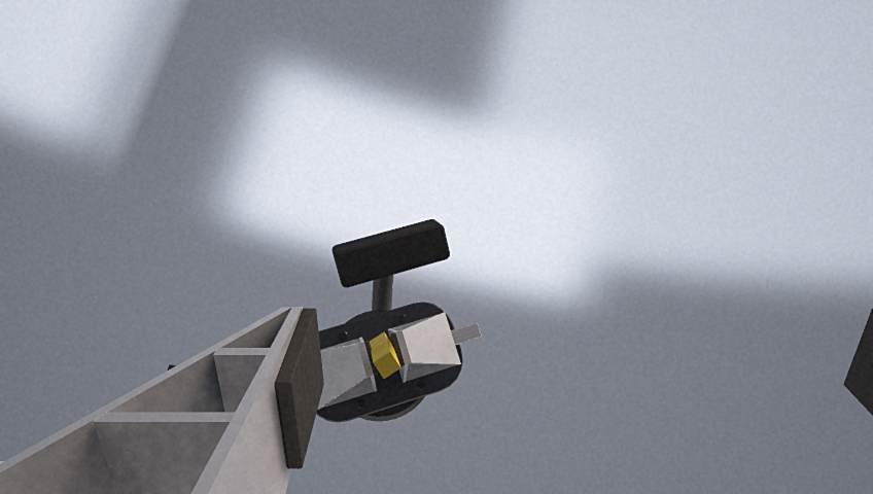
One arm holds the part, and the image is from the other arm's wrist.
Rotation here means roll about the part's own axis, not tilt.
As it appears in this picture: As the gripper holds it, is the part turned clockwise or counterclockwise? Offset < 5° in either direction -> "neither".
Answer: Counterclockwise

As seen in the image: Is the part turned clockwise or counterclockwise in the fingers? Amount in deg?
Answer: Counterclockwise, 17.1°

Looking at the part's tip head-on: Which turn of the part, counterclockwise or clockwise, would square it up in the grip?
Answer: Clockwise

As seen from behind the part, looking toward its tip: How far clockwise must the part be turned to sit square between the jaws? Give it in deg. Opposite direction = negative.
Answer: -17.1
